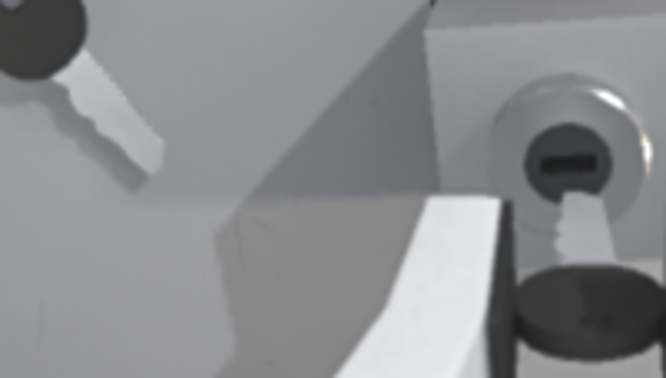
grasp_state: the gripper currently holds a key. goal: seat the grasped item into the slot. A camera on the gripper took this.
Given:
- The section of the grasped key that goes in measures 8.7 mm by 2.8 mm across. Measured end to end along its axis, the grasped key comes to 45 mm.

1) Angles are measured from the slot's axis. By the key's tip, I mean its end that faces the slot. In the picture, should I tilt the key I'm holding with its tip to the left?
No
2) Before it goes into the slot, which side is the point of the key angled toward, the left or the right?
It's angled toward the left.
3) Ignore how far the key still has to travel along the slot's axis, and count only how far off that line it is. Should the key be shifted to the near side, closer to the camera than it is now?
Yes
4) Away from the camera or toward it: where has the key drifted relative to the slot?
Away from it
